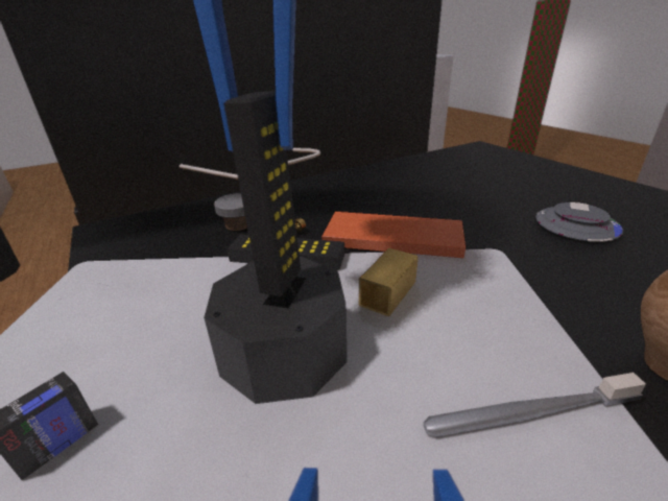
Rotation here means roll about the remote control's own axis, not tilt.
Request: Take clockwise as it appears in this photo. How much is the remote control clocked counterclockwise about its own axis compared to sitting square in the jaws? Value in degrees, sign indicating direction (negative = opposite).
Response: -21

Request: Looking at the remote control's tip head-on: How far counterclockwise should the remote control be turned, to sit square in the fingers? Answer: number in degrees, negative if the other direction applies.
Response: -21

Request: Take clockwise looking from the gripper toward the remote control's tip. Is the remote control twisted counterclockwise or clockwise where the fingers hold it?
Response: Clockwise
